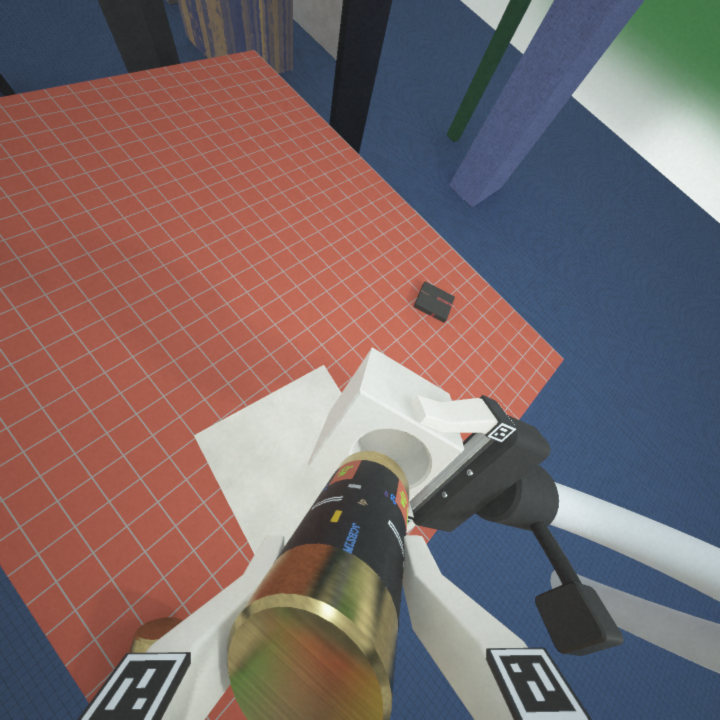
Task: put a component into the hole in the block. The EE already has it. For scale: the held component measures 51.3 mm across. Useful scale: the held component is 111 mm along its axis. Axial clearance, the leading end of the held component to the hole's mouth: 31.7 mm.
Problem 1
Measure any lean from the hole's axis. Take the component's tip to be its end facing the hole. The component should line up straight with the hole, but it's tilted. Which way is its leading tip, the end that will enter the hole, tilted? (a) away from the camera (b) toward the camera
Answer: a

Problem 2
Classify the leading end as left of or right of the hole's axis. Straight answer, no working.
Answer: left

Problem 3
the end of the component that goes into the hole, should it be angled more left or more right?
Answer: left

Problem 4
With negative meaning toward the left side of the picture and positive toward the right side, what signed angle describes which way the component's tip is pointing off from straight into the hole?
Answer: +6°

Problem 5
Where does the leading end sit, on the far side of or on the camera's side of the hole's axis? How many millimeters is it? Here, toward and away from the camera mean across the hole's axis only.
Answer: 7.0 mm to the camera's side

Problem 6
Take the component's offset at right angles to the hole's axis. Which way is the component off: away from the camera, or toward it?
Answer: toward

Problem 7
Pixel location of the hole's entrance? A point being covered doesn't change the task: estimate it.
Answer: [389, 462]

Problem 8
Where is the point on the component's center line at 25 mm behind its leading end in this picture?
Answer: [363, 508]

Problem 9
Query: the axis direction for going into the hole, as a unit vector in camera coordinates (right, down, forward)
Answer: [0.15, -0.42, 0.90]

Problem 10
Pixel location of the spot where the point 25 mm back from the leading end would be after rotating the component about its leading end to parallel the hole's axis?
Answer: [366, 521]

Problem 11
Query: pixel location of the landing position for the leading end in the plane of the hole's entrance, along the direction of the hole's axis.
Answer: [375, 453]
